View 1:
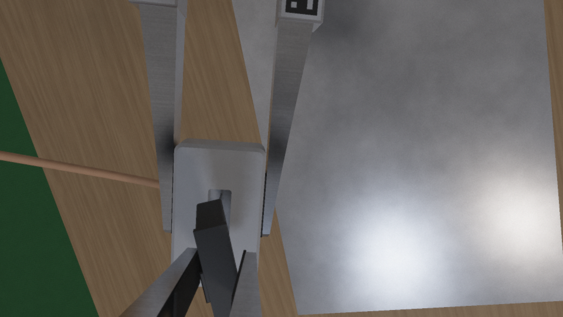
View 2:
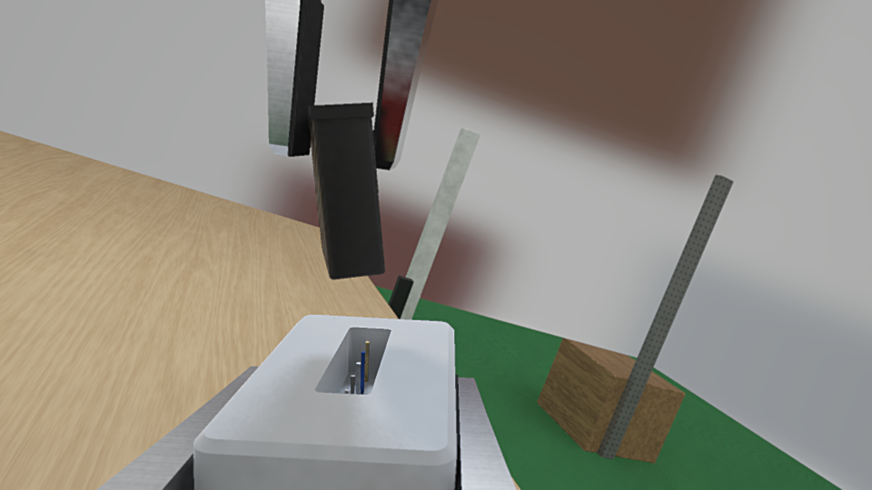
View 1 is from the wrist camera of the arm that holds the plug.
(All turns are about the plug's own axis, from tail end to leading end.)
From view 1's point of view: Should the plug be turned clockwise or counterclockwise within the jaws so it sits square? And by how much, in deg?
clockwise, 14°
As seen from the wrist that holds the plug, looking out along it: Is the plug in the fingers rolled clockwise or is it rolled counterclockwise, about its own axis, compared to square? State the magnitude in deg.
counterclockwise, 14°
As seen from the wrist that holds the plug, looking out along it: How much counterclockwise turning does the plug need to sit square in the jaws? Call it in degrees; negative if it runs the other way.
-14
